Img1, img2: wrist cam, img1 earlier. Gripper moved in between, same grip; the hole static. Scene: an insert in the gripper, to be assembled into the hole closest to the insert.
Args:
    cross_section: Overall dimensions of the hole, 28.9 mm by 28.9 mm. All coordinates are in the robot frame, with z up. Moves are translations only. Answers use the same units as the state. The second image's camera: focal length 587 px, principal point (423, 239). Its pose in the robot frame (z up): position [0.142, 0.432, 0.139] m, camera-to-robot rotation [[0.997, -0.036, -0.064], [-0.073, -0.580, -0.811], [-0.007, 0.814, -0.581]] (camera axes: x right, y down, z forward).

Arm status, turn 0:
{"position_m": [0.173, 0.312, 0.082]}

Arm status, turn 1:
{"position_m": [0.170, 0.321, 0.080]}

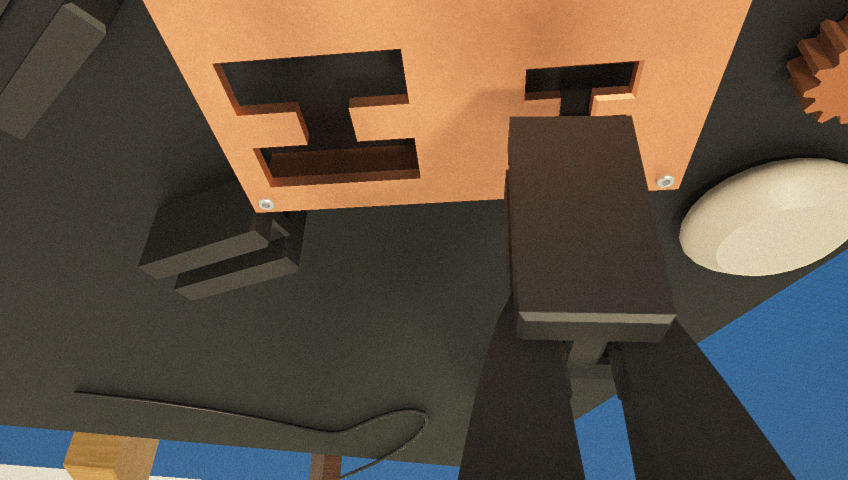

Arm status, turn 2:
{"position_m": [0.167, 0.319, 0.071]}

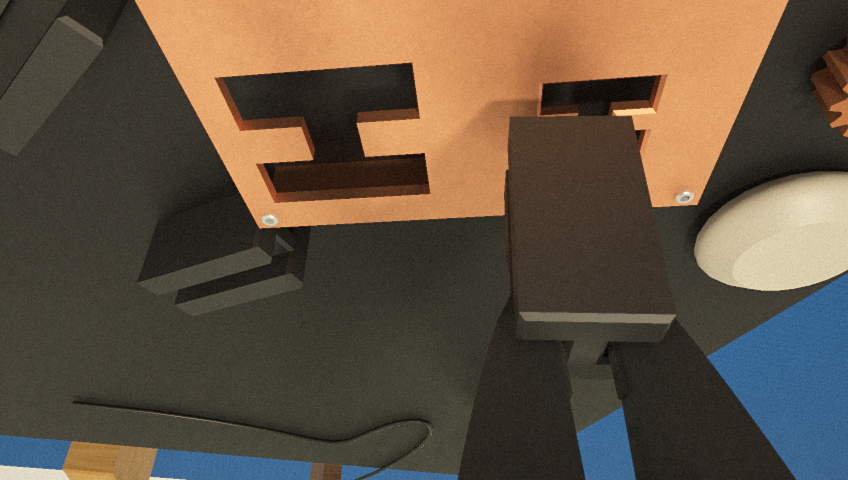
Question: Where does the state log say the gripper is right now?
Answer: [0.167, 0.319, 0.071]
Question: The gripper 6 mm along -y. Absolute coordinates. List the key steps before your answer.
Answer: Now at [0.167, 0.319, 0.071]
Move by [0.000, -0.006, 0.000]
x: 0.167 + 0.000 = 0.167
y: 0.319 - 0.006 = 0.313
z: 0.071 + 0.000 = 0.071
=> [0.167, 0.313, 0.071]
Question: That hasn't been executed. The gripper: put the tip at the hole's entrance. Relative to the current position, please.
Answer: [0.010, -0.001, -0.011]
